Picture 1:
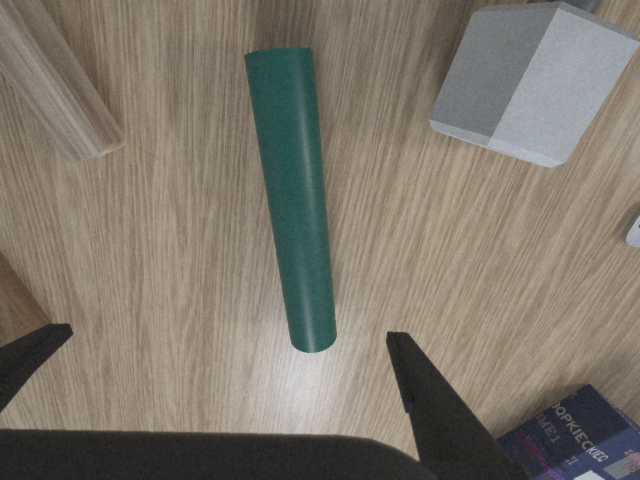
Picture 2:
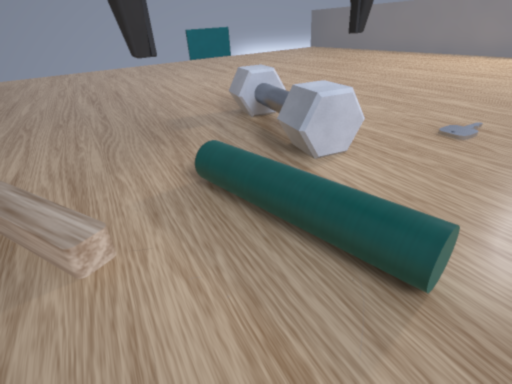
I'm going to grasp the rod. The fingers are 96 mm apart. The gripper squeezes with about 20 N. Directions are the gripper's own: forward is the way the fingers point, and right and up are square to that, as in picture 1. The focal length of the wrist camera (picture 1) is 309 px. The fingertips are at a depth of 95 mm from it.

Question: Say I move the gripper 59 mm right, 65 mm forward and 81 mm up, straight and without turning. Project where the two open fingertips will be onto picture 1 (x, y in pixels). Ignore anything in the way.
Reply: [285, 56] and [528, 66]

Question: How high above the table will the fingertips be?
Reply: 29 mm

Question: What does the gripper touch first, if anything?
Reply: The dumbbell
